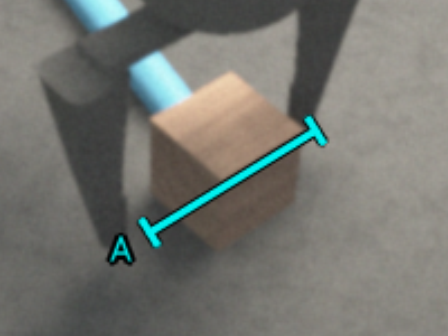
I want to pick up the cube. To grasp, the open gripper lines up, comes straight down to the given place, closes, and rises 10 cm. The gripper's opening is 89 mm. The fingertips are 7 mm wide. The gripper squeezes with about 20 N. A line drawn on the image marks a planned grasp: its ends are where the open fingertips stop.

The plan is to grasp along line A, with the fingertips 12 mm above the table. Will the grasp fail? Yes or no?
No
